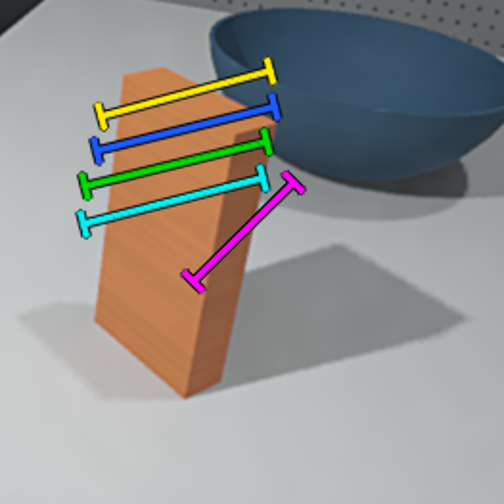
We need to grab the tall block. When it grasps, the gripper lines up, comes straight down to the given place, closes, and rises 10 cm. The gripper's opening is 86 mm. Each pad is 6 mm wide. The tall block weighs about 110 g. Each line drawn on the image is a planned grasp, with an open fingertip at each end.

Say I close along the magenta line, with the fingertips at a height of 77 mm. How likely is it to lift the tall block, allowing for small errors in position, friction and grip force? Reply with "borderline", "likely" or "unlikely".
unlikely
